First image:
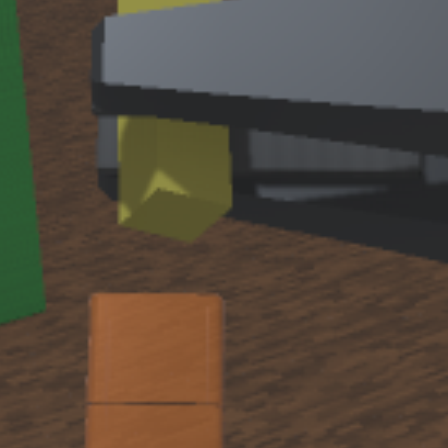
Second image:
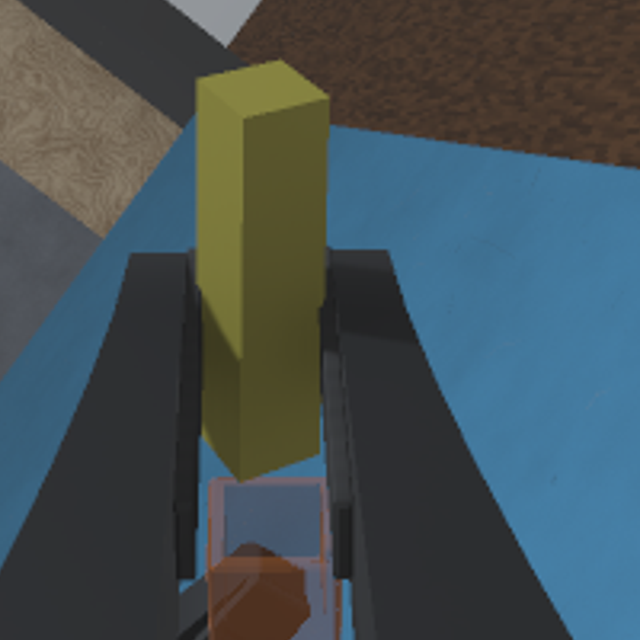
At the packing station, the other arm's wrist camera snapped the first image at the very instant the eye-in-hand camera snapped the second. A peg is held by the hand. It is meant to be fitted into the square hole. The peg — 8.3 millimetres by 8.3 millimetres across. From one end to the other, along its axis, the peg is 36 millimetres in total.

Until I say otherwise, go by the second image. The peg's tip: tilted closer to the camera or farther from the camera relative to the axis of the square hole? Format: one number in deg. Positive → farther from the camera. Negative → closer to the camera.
-2

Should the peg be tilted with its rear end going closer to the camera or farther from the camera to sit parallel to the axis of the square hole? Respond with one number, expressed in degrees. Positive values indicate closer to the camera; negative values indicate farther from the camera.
2

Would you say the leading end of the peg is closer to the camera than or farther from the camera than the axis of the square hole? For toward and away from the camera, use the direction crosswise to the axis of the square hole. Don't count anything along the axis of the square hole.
Closer

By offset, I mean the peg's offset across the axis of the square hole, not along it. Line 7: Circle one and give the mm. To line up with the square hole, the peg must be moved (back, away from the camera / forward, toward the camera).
Back, away from the camera, 2 mm

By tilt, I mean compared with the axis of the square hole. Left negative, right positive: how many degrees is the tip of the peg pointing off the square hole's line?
-2°

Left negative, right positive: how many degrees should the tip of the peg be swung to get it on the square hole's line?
2°

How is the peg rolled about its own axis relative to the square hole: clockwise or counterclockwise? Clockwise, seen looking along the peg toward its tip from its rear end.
Counterclockwise

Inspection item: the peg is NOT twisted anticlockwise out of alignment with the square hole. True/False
False

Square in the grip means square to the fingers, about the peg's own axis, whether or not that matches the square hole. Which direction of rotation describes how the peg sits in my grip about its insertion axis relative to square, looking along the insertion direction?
Counterclockwise

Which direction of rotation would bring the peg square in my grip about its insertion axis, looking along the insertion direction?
Clockwise

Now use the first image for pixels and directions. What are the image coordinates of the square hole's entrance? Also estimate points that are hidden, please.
[157, 319]

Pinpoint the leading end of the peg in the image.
[175, 216]

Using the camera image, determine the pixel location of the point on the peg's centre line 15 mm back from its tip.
[171, 88]

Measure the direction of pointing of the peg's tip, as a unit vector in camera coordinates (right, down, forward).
[0.01, 0.83, -0.56]

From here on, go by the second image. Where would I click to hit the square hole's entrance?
[273, 519]

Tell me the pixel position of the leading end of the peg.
[257, 442]

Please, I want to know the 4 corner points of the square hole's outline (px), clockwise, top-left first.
[223, 485], [320, 483], [325, 555], [222, 557]

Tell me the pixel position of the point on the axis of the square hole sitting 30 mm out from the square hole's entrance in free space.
[269, 248]

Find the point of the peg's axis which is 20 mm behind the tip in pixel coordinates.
[260, 251]

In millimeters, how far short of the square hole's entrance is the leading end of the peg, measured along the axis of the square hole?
10 mm

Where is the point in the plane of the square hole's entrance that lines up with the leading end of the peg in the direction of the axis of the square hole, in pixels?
[258, 532]

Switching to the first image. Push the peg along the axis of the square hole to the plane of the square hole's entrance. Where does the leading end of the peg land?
[174, 313]
